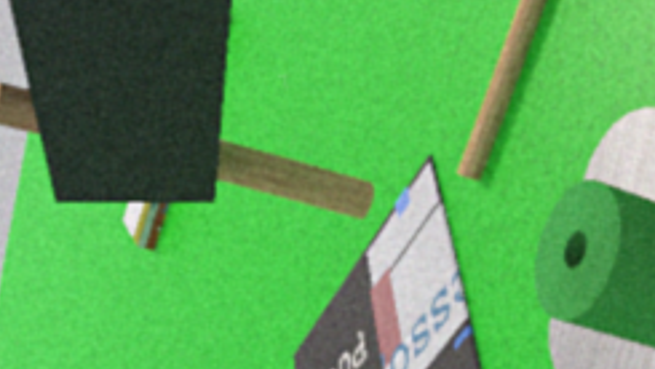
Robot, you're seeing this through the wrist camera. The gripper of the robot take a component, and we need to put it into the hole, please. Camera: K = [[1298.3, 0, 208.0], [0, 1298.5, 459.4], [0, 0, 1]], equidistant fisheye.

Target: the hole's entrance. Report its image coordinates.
(575, 249)

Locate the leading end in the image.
(365, 200)

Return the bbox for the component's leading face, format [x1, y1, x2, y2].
[356, 181, 374, 219]

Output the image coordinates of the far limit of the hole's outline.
(565, 246)

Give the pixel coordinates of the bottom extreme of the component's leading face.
(359, 219)

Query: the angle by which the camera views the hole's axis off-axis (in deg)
58

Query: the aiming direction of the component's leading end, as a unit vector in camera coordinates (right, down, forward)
[0.93, 0.18, 0.32]

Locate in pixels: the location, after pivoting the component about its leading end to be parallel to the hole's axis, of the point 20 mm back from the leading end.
(197, 153)

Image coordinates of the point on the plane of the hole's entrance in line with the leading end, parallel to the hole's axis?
(548, 255)

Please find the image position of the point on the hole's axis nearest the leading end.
(388, 191)

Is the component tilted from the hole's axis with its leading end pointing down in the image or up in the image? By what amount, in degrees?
0°

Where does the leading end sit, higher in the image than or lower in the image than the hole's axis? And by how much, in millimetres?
2 mm lower

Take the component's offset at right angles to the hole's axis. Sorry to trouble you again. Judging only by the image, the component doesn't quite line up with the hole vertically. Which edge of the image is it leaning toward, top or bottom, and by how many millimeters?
Bottom, 2 mm

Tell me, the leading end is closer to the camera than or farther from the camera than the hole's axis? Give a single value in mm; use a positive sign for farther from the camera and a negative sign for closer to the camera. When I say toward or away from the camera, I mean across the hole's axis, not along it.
5

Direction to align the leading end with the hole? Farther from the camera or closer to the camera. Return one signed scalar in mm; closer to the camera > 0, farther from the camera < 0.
5

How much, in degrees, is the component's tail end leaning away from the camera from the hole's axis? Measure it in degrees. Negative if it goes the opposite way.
0
